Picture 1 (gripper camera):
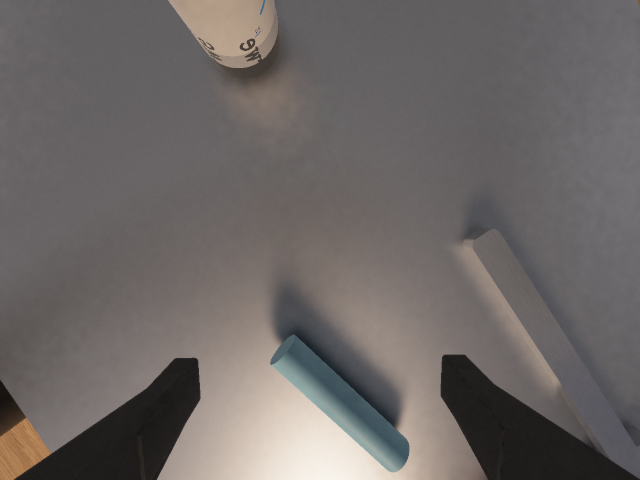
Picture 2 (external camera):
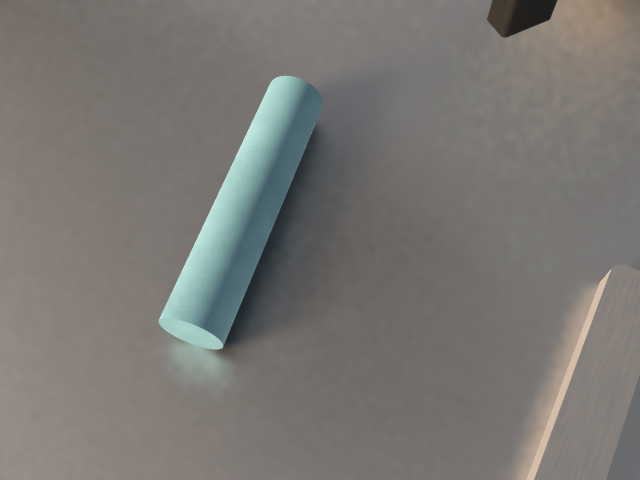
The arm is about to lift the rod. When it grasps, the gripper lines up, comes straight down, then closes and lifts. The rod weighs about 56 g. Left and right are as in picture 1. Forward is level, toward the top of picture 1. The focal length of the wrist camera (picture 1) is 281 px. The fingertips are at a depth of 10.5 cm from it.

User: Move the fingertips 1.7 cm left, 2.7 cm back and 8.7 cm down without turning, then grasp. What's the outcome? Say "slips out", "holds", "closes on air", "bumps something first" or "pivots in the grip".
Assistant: slips out

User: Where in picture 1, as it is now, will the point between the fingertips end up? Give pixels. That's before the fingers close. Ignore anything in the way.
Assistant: [295, 337]

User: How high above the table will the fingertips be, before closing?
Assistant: 2.0 cm

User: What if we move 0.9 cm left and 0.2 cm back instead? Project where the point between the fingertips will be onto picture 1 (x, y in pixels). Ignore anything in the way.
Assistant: [295, 382]

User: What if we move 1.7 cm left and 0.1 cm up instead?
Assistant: [275, 378]
